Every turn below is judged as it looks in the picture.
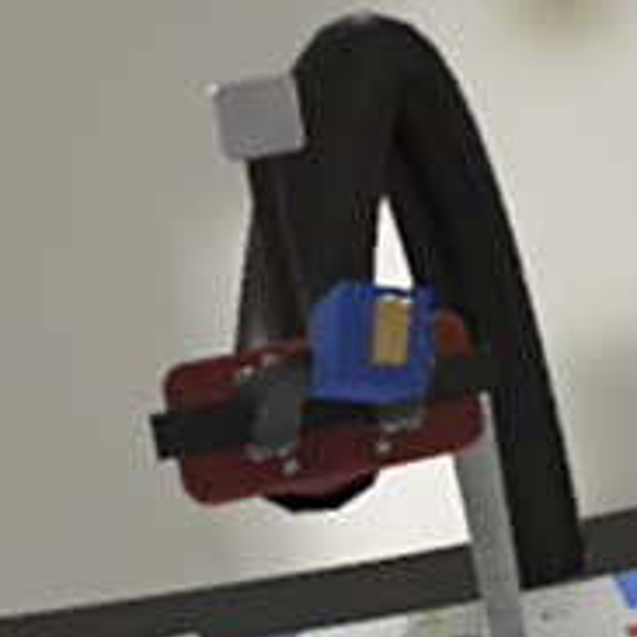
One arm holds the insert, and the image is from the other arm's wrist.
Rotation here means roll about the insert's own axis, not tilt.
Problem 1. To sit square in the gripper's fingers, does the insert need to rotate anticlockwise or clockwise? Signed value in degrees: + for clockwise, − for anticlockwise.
-17
